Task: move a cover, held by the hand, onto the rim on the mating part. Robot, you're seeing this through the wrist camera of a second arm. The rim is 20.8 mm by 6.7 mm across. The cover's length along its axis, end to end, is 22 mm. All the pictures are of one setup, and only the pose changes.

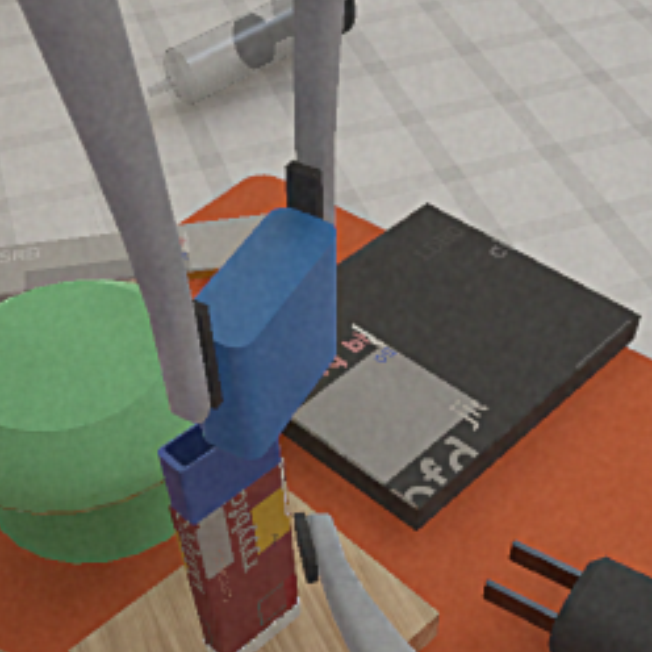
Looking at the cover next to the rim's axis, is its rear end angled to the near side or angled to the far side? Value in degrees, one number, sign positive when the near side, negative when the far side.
5
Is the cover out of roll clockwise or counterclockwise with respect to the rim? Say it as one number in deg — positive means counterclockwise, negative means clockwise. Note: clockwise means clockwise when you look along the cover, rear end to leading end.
17
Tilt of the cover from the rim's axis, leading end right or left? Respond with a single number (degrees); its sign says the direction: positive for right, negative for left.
-1
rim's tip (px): x=216, y=428
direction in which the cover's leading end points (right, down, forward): [0.01, 0.51, 0.86]

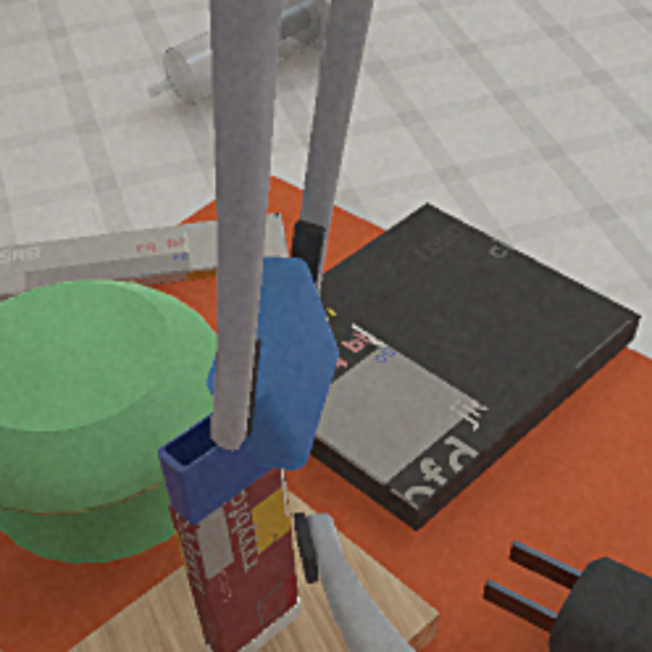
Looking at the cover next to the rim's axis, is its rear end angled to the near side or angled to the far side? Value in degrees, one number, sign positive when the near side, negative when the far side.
11
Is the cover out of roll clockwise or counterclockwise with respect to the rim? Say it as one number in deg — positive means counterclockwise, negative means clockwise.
29
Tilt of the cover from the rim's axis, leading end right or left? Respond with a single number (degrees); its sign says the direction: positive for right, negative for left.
12
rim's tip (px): x=216, y=428
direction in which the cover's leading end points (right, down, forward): [0.23, 0.38, 0.90]

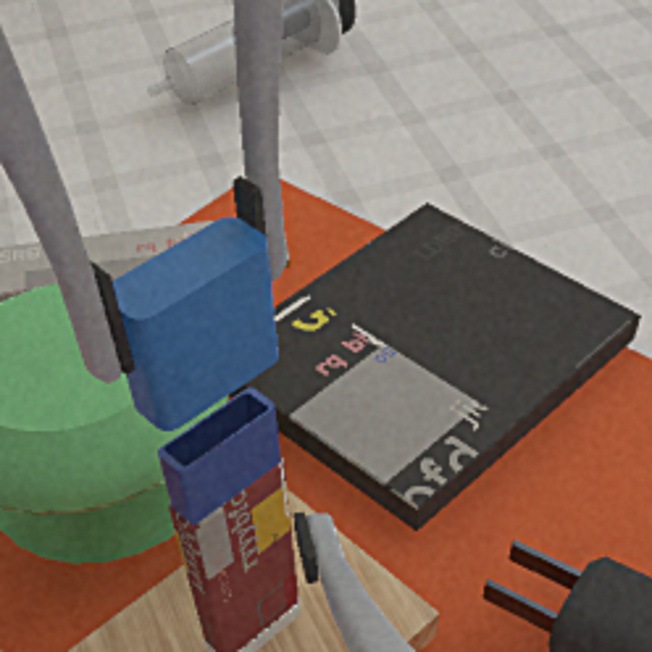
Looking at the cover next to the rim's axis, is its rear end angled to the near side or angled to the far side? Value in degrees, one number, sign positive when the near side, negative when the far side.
0
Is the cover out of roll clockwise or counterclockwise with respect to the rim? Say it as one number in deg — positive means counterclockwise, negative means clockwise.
0
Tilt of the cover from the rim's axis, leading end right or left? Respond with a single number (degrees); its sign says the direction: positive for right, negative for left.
0
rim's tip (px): x=216, y=428
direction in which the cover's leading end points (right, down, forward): [0.04, 0.58, 0.81]

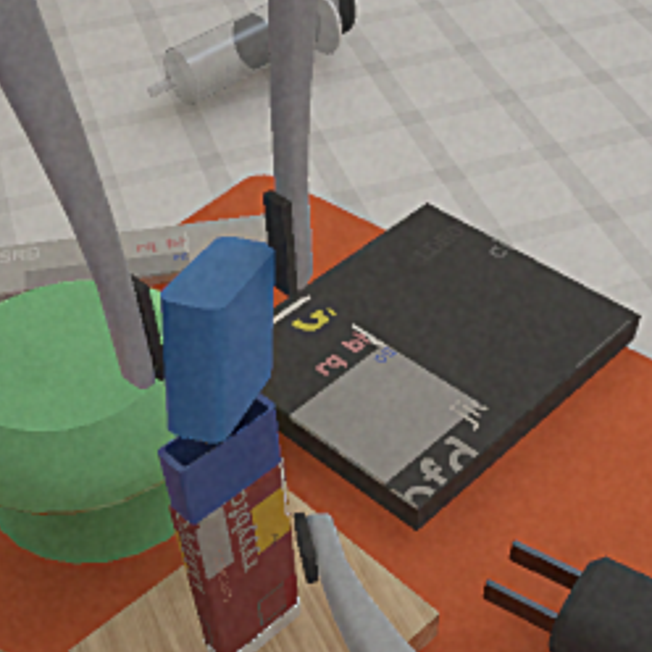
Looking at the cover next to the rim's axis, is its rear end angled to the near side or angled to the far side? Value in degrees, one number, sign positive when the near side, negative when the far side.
-12
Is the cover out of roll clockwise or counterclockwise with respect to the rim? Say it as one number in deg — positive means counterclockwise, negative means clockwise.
29
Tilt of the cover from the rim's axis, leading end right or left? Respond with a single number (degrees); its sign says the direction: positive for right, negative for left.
-8
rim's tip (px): x=216, y=428
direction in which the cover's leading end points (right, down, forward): [-0.06, 0.75, 0.65]

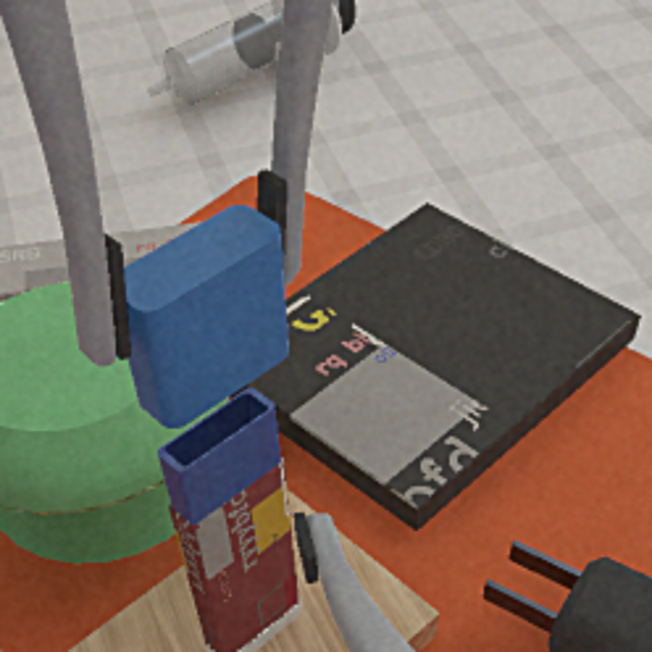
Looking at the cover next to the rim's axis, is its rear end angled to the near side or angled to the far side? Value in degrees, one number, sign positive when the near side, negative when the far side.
0
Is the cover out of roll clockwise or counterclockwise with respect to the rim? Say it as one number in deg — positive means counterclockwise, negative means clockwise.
0
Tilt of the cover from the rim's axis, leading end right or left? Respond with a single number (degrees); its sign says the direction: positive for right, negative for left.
-1
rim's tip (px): x=216, y=428
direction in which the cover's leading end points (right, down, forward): [0.03, 0.58, 0.82]

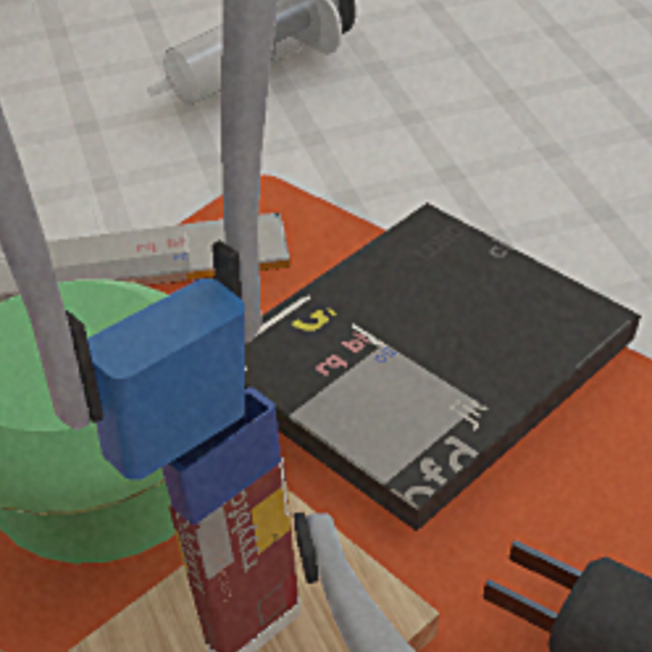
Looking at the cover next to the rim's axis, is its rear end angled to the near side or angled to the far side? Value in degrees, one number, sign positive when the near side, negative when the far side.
2
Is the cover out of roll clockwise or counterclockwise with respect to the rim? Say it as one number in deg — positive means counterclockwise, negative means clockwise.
0
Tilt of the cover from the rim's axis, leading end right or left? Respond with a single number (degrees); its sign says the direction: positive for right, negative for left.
-6
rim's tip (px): x=216, y=428
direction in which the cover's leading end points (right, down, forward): [-0.07, 0.57, 0.82]

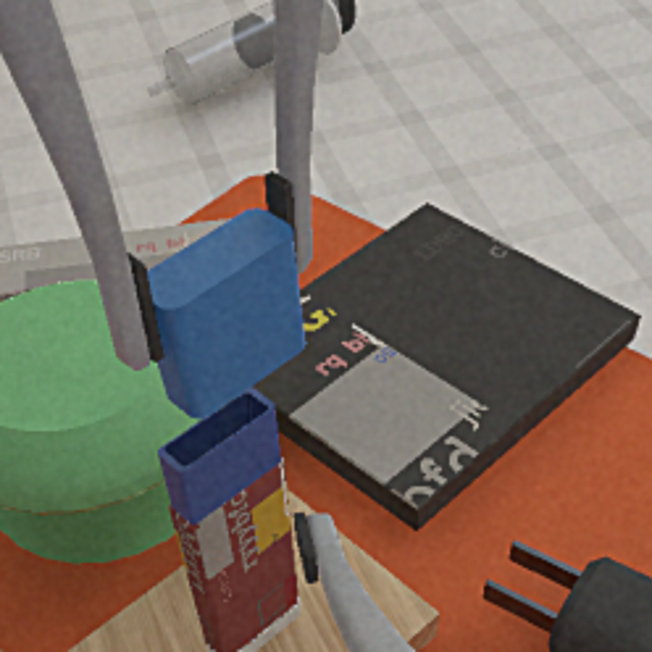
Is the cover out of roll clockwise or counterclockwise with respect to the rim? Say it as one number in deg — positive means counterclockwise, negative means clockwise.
0
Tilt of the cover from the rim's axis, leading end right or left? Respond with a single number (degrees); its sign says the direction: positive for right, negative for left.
2
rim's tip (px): x=216, y=428
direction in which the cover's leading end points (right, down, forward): [0.08, 0.58, 0.81]

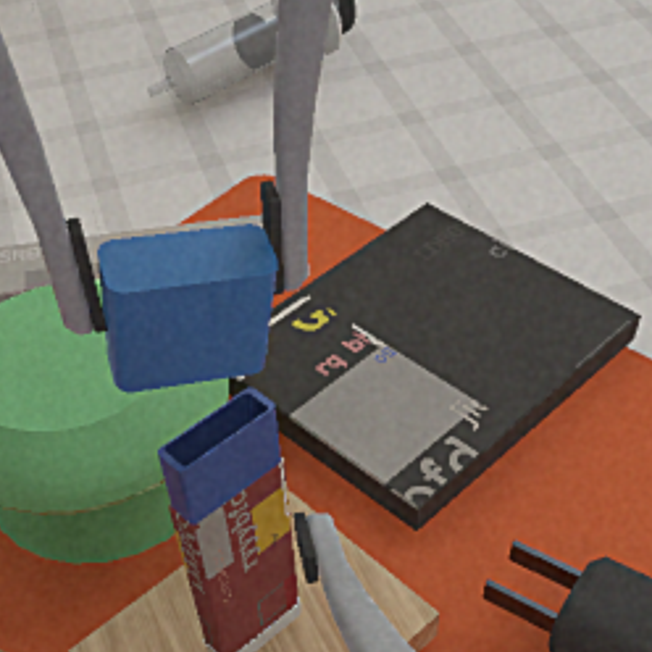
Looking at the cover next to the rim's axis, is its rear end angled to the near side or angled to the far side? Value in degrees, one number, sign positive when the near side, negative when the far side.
9
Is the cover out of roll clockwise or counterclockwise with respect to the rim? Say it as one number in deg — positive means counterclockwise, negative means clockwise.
-26
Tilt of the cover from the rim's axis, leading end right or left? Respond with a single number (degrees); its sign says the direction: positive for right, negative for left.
-8
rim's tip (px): x=216, y=428
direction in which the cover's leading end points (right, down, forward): [-0.13, 0.47, 0.87]
